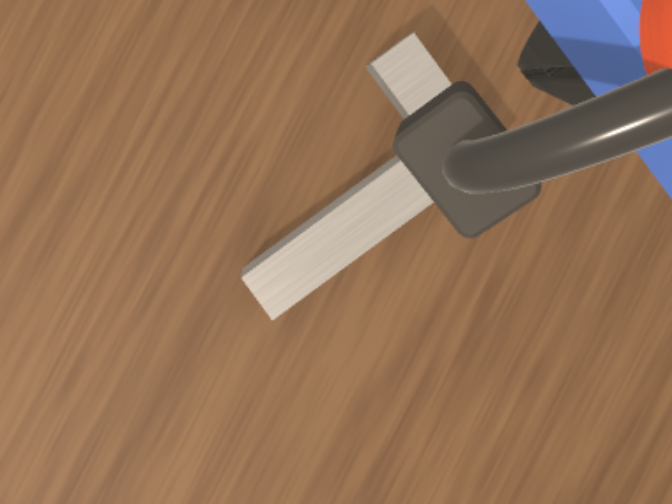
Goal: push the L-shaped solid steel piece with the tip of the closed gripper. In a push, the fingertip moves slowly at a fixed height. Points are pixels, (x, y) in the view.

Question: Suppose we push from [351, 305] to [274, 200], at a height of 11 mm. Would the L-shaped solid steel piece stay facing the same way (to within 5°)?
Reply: No.
